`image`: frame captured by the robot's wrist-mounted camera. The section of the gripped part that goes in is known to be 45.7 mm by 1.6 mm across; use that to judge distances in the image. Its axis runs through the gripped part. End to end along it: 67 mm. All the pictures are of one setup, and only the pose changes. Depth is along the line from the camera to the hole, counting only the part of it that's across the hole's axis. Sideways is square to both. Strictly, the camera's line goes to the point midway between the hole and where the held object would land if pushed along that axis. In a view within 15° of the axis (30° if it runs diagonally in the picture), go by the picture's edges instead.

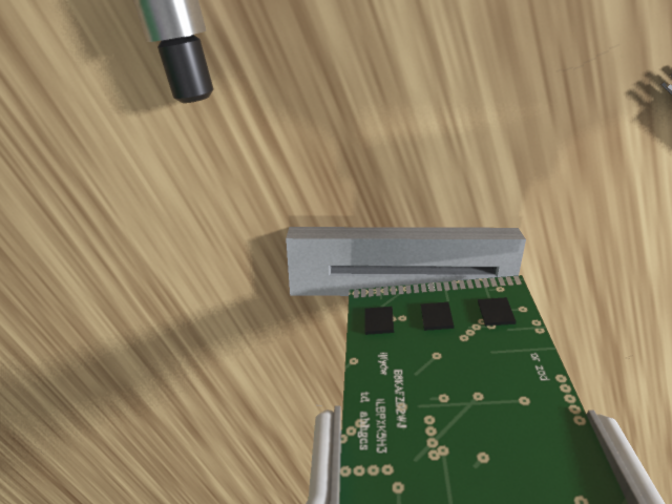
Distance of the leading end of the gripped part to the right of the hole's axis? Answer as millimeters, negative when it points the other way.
4.7

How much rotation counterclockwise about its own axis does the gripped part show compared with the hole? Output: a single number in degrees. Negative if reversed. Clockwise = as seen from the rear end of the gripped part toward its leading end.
8
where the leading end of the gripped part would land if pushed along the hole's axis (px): (430, 270)

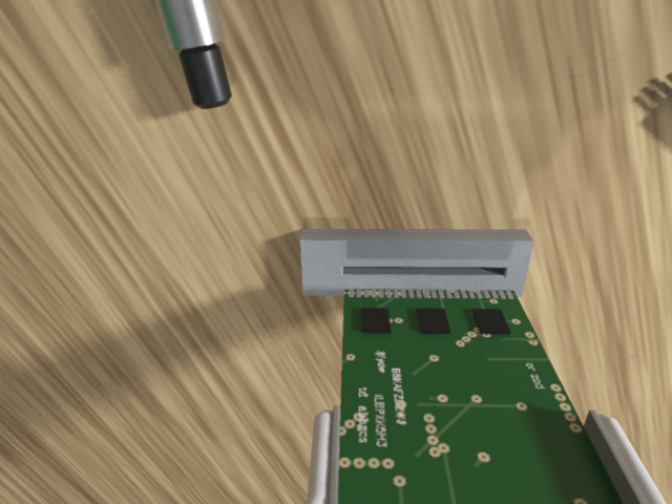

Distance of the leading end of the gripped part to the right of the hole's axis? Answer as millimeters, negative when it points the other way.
0.0

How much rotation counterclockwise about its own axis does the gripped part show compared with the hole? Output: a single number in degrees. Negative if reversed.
0
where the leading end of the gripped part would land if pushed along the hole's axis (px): (423, 271)

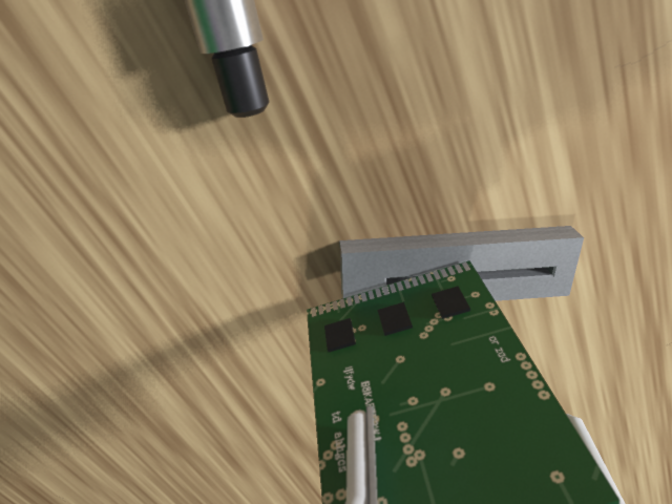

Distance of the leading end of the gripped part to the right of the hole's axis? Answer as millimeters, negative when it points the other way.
-21.5

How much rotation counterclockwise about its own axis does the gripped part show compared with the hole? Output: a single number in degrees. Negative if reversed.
15
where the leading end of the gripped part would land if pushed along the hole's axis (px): (386, 283)

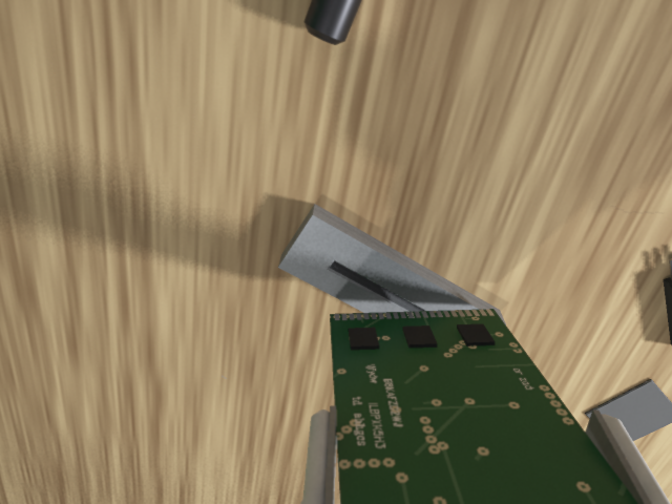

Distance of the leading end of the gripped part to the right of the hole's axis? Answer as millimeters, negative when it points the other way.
2.3

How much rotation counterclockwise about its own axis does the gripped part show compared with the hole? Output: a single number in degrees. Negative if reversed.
32
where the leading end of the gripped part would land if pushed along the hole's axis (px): (410, 304)

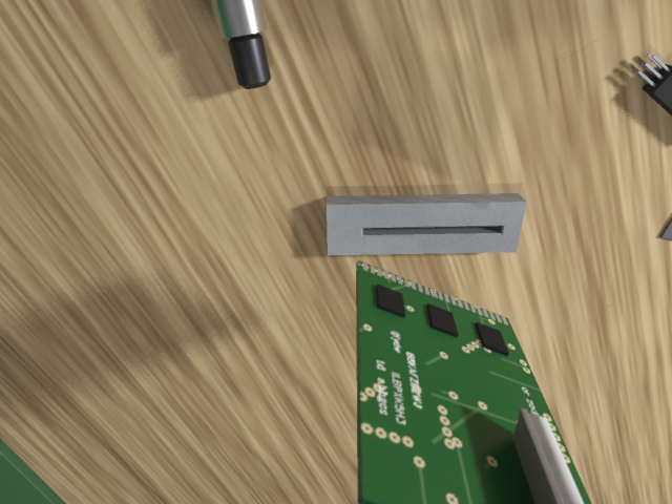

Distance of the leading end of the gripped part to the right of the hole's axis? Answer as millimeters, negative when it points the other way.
-5.9

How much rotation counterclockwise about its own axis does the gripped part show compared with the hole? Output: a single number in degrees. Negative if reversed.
-24
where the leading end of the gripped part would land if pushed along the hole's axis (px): (413, 232)

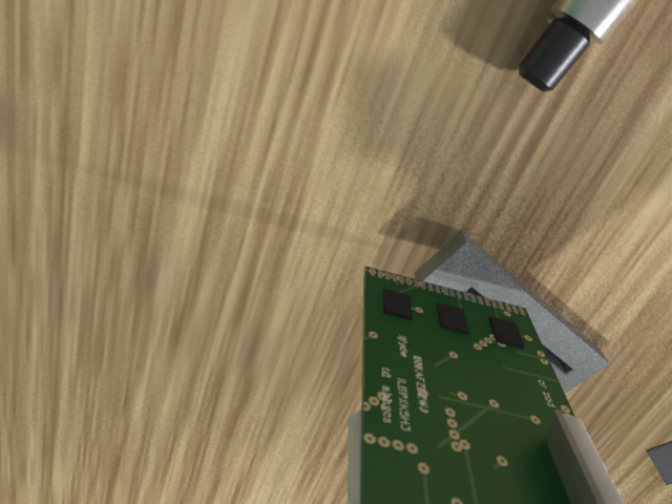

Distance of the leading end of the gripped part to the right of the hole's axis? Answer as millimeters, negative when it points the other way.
-15.0

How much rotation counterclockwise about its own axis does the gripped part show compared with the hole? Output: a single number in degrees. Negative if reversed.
25
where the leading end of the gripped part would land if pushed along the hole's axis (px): (441, 277)

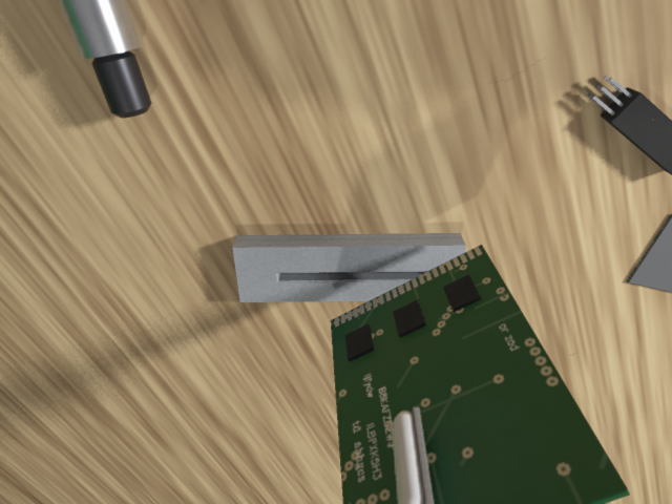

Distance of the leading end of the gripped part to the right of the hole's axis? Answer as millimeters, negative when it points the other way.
12.1

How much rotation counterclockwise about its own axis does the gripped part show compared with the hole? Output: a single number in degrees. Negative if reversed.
31
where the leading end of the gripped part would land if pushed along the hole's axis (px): (400, 267)

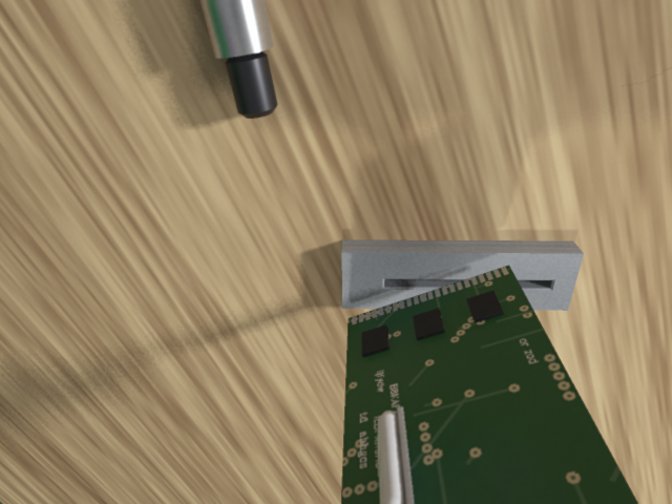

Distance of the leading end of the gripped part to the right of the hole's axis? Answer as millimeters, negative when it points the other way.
-11.6

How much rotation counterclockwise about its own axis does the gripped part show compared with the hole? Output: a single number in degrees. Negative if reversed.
23
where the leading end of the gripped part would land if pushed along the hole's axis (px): (423, 283)
